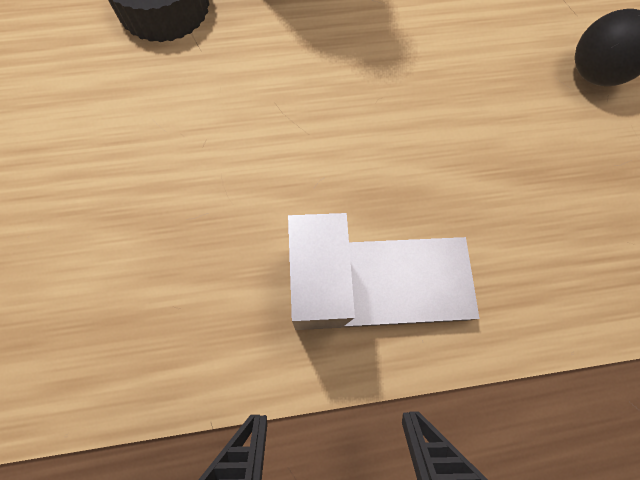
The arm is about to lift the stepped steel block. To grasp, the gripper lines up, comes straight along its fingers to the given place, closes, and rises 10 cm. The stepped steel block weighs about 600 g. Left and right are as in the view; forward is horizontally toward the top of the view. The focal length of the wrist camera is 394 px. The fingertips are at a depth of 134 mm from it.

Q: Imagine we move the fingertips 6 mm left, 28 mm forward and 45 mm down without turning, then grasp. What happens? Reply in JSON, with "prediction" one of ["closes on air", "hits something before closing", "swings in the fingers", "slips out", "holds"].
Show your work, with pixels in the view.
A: Open fingertips: (265, 340) and (363, 339)
Their height above the table: 8 mm
Way in: clear.
Between the pads: nothing. They close 4 mm to the side of it.
Answer: {"prediction": "closes on air"}

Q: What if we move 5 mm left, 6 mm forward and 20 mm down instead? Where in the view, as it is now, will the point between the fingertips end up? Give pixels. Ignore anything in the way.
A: (318, 395)

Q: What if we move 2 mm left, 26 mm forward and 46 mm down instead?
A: (323, 343)
